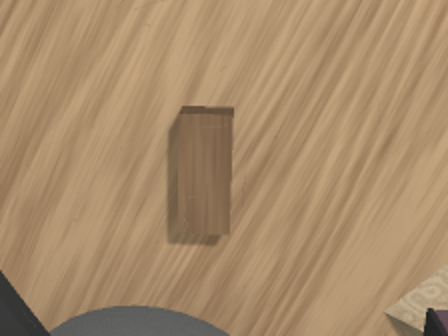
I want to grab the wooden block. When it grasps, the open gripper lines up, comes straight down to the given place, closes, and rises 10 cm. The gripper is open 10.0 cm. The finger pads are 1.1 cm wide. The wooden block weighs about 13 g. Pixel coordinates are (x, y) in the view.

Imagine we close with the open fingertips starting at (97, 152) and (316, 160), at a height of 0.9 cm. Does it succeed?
Yes.
